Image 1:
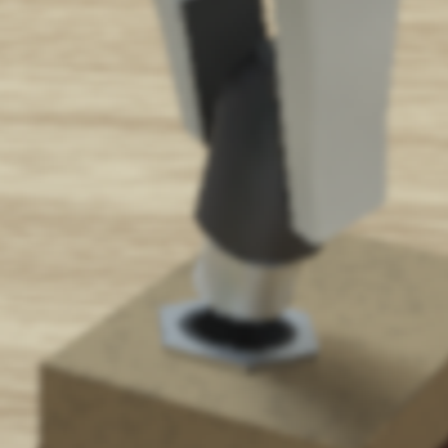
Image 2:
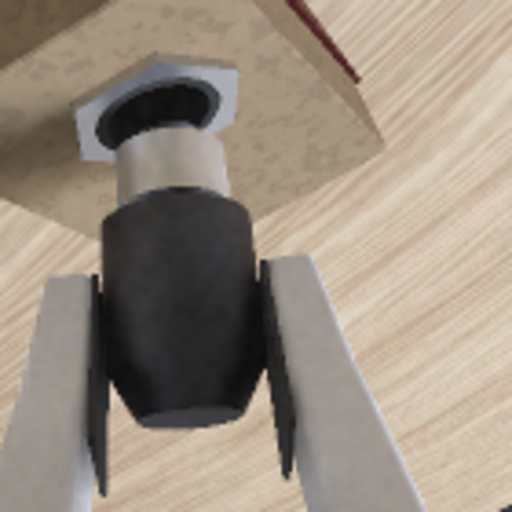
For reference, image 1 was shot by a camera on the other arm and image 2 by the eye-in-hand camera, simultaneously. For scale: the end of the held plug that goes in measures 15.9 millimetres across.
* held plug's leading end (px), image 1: (239, 302)
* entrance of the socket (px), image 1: (238, 328)
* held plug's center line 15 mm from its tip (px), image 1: (260, 220)
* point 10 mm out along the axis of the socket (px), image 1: (243, 269)
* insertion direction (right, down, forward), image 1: [-0.07, 0.82, 0.56]
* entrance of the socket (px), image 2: (158, 117)
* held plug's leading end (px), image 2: (168, 141)
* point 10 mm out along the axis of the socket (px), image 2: (177, 173)
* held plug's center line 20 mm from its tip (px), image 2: (178, 266)
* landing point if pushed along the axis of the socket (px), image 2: (160, 117)
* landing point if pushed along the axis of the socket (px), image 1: (237, 327)
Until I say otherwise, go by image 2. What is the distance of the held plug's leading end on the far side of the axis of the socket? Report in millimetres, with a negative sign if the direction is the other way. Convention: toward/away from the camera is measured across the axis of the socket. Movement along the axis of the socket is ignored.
0.0
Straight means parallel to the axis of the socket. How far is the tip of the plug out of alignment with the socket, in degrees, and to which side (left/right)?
12 degrees, right
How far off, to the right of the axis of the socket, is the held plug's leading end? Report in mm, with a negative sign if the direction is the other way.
0.2
